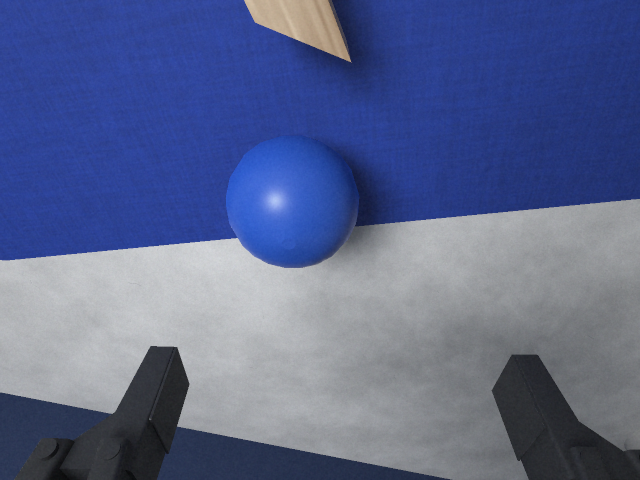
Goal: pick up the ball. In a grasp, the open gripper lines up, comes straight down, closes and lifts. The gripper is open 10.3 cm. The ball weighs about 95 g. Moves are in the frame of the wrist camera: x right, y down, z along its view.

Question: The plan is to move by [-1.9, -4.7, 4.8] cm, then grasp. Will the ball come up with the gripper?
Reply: No

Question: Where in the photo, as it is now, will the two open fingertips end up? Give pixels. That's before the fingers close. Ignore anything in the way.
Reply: [179, 226] and [407, 232]

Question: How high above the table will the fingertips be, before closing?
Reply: 6.1 cm

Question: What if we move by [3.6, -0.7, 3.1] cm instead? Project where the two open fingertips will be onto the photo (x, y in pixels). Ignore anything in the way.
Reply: [300, 323] and [554, 329]

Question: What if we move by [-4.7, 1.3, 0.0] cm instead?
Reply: [37, 405] and [356, 412]
